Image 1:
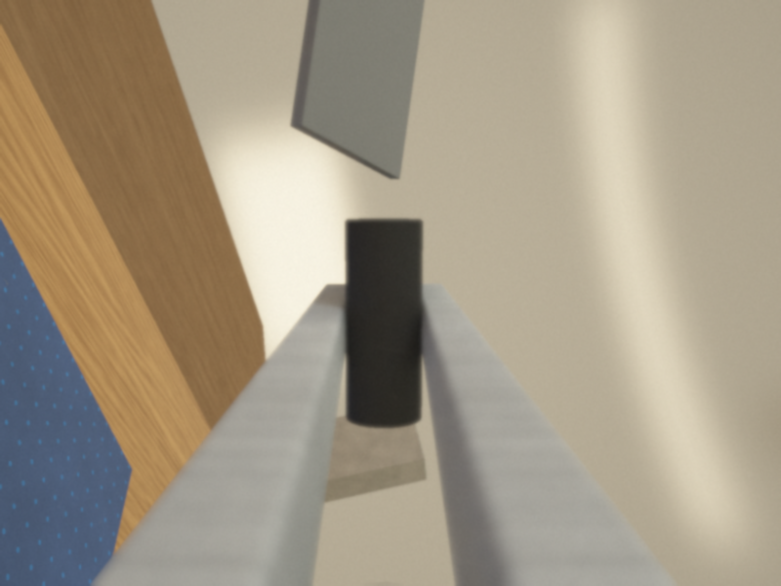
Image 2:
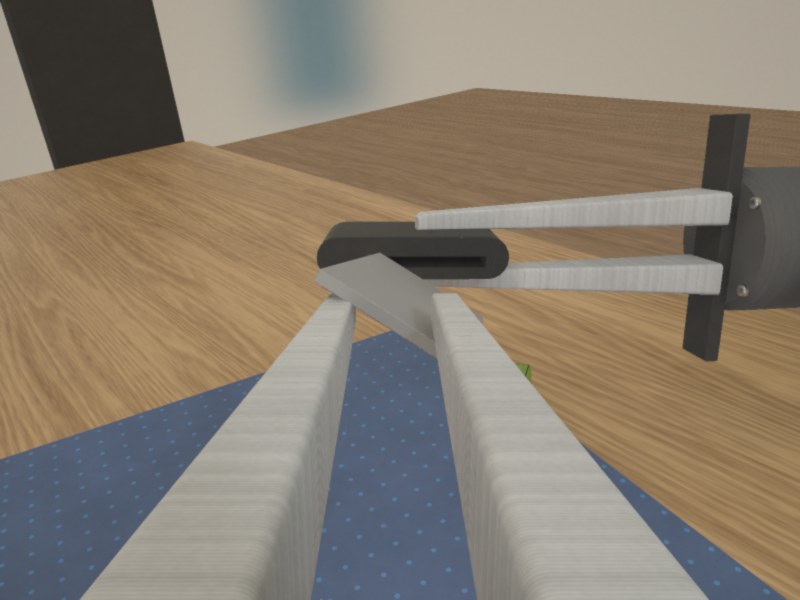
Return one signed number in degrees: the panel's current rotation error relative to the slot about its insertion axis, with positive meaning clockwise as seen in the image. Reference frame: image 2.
31

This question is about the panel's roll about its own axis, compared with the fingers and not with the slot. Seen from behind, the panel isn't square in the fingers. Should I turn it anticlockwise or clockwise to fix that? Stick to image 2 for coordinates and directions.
anticlockwise

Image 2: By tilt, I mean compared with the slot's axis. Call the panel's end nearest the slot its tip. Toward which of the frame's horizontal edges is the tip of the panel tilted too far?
Toward the bottom edge

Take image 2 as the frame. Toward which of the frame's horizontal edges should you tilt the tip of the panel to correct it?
Toward the top edge

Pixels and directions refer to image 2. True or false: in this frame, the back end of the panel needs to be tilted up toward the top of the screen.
False

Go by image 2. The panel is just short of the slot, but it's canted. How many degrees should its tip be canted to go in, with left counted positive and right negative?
+8°

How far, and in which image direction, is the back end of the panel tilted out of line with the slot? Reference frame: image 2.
8° to the left

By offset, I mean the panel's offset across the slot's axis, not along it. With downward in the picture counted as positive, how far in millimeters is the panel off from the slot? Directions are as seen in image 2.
+6.1 mm
